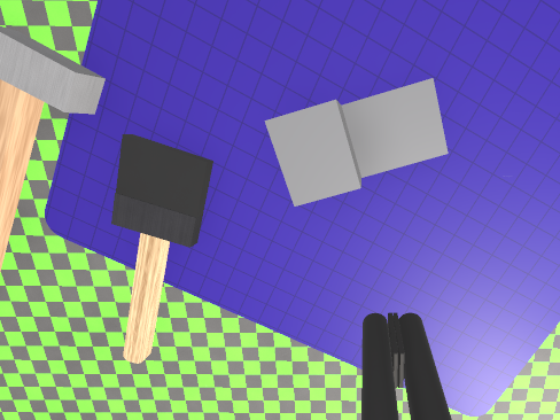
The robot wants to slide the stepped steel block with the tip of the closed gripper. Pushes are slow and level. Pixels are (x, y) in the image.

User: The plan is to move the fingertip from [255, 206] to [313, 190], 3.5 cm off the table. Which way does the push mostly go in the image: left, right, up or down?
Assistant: right

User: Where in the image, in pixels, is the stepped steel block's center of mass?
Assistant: [339, 146]

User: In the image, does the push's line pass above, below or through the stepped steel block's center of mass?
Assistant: Below it

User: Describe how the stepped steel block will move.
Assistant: It slides, and turns counterclockwise by about 15° (seen from above).
